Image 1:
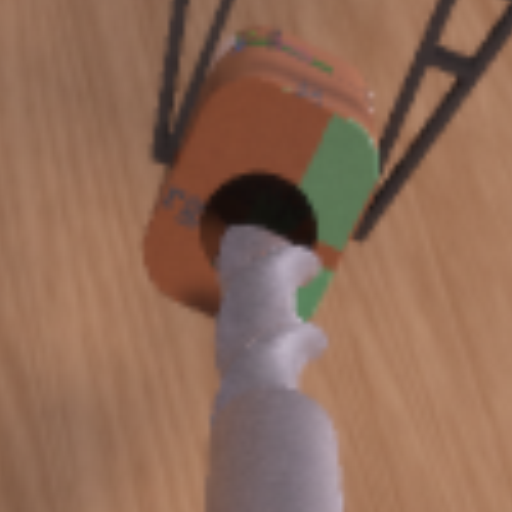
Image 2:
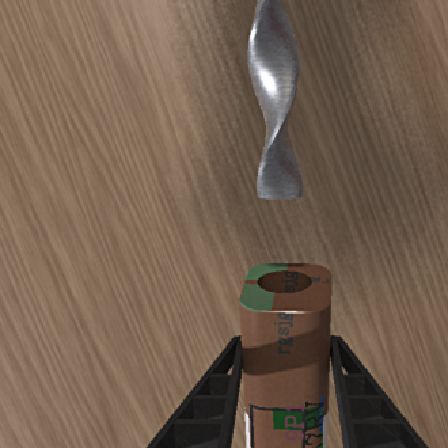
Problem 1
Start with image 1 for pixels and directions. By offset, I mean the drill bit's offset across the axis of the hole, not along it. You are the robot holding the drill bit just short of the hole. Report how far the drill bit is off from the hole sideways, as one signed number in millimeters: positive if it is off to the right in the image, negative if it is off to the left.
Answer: +1.7 mm
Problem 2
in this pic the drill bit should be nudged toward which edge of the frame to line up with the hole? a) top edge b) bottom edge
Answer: b
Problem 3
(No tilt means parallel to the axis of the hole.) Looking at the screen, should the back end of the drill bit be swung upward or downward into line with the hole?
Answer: upward
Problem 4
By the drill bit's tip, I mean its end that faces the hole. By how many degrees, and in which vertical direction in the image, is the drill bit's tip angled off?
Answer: 2° up
